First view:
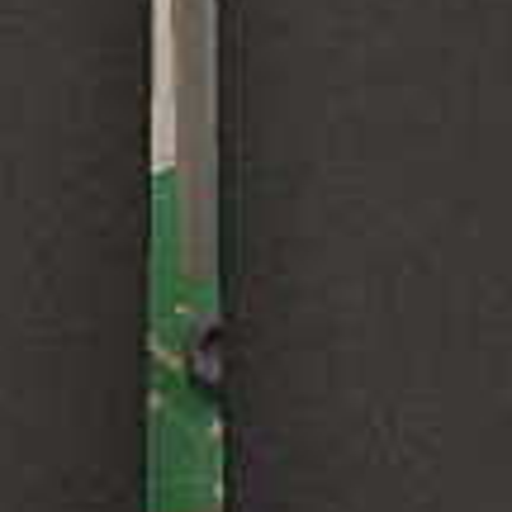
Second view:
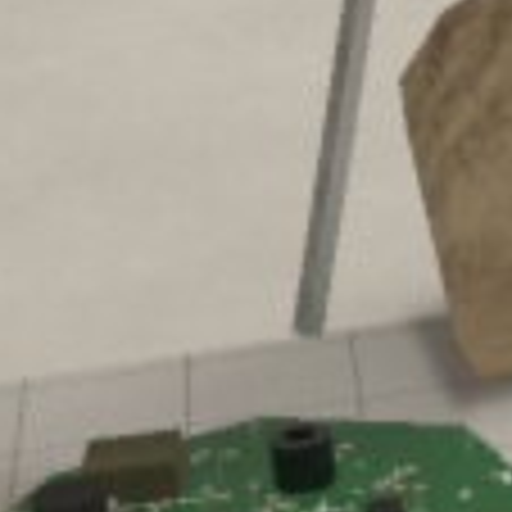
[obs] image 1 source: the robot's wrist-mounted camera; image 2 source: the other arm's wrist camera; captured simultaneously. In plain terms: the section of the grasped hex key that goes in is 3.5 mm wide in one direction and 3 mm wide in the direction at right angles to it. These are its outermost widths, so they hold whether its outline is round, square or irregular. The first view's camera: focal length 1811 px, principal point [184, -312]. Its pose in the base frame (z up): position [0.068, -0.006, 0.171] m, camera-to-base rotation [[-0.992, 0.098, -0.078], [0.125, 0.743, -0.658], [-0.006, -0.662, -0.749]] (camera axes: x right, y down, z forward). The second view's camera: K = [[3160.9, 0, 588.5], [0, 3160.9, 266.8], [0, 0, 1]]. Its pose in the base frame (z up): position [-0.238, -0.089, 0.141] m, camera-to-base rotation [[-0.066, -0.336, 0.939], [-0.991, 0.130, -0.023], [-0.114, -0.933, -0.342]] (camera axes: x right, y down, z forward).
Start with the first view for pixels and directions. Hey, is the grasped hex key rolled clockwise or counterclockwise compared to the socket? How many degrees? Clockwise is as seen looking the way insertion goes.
Hard to tell from this view: probably between 29 degrees clockwise and 1 degree clockwise. I'd look again from closer, or from another side.
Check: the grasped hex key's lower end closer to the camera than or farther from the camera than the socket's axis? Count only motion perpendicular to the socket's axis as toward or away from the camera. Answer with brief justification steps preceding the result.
The first view: tip at [201, 268], socket at [220, 343]
The second view: tip at [307, 332], socket at [299, 434]
Let g be the gap along the axis, d the offset away from the first view's camera, and s the offset to the right in the first view
s ≈ -1.7 mm
In the first view it looks 5.7 mm out along the axis: 0.37 g + 0.93 d + 0.01 s = 5.7
In the second view it looks 10.0 mm out along the axis: 0.93 g - 0.09 d - 0.37 s = 10.0
Solving: g = 10.3 mm, d = 2.1 mm
Final answer: farther
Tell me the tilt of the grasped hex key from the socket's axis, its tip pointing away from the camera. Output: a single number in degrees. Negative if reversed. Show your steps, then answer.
Tip at [201, 268]
20 mm back along its center line: [196, 89]
If it were straight, that would be at [201, 153]
The difference has a component of 69.5 px farther from the camera
At about 12.2 px/mm, that's 69.5 / 12.2 = 5.7 mm
Its back end leans asin(5.7 / 20) = 17° that way, so its tip points closer to the camera
Final answer: -17
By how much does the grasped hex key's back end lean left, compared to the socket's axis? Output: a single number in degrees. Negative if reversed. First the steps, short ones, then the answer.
Tip at [201, 268]
20 mm back along its center line: [196, 89]
If it were straight, that would be at [201, 153]
The difference has a component of 6.0 px left
At about 13.44 px/mm, that's 6.0 / 13.44 = 0.4 mm
Its back end leans asin(0.4 / 20) = 1° that way, so its tip points right
Final answer: 1
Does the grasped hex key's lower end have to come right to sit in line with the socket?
yes
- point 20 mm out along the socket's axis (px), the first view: [222, 241]
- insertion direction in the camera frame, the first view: [0.01, 0.66, 0.75]
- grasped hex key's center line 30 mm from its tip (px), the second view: [351, 49]
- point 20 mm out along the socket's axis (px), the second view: [269, 249]
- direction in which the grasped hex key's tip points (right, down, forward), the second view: [-0.17, 0.92, 0.34]
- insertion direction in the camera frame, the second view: [0.11, 0.93, 0.34]
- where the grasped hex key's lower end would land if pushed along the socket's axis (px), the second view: [322, 426]
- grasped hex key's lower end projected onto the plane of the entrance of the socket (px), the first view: [201, 319]
